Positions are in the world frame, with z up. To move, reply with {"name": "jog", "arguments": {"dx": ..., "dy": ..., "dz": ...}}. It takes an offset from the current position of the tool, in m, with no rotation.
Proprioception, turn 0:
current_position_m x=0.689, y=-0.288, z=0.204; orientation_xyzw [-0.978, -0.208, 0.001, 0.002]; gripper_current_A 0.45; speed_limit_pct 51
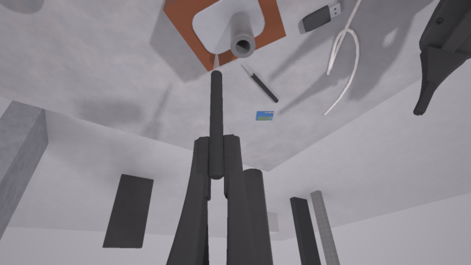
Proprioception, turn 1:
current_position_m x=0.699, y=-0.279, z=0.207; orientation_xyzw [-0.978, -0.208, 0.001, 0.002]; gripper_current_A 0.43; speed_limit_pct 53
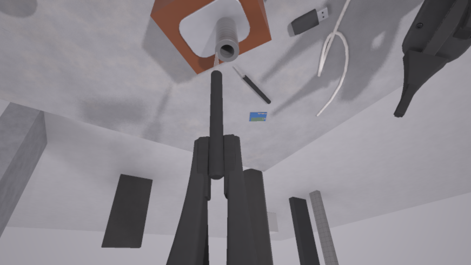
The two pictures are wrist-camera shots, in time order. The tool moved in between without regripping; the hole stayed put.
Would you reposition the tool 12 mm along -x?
{"name": "jog", "arguments": {"dx": -0.012, "dy": 0.000, "dz": 0.000}}

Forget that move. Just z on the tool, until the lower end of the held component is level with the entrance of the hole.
{"name": "jog", "arguments": {"dx": 0.000, "dy": 0.000, "dz": -0.016}}
